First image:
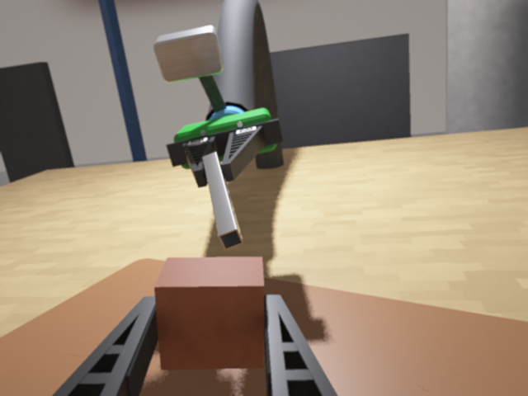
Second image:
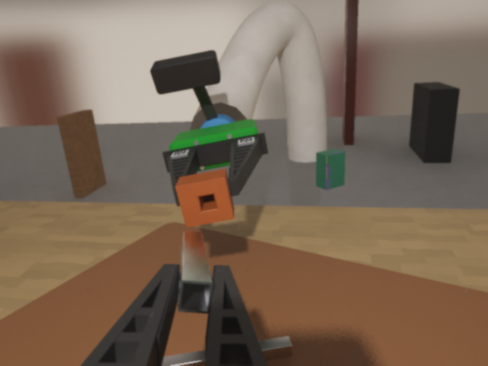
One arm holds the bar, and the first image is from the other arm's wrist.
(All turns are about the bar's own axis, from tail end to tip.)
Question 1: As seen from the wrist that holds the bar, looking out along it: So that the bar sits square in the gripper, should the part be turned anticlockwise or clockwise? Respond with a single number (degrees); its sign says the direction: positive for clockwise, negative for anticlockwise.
-5
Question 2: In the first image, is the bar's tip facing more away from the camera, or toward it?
toward
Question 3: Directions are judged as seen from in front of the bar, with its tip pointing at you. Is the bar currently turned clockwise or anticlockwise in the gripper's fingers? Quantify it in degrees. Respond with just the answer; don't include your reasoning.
anticlockwise, 5°
